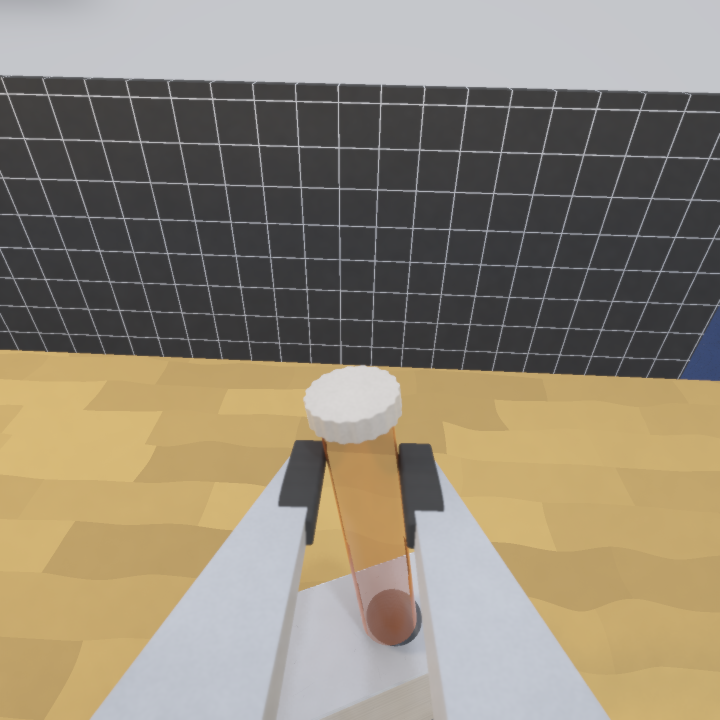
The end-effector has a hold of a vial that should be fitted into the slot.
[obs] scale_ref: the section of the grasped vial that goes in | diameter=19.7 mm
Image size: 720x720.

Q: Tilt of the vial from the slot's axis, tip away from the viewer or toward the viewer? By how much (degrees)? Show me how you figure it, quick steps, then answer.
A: If it were straight, the vial would be seen about 25° from end-on
It's seen about 30° from end-on
Its top leans 30 - 25 = 5° away from the viewer, so its tip points toward the viewer
=> 5° toward
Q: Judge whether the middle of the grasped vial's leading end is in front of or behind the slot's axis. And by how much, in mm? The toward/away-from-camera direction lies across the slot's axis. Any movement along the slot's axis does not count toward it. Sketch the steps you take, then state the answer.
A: Tip at (389, 618), slot at (394, 616)
Gap along the axis ≈ 4.3 mm
Pushed straight in, it lands at (388, 624)
Its miss has a component of 9.0 px toward the viewer
Scale that way ≈ 2.78 px/mm
Offset = 9.0 / 2.78 = 3.2 mm
=> 3.2 mm in front
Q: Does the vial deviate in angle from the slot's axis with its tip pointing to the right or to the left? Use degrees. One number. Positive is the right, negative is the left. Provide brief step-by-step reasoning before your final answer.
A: Tip at (389, 618)
50 mm back along its center line: (373, 526)
If it were straight, that would be at (398, 539)
The difference has a component of 26.0 px to the left
At about 3.32 px/mm, that's 26.0 / 3.32 = 7.8 mm
Its top leans asin(7.8 / 50) = 9° that way, so its tip points to the right
=> 9
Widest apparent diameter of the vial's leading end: 49 px
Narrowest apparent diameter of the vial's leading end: 48 px
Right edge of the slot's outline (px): (421, 621)
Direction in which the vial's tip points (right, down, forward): [0.13, 0.85, 0.51]
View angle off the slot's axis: 25°
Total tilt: 10°
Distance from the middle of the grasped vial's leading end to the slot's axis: 3.6 mm
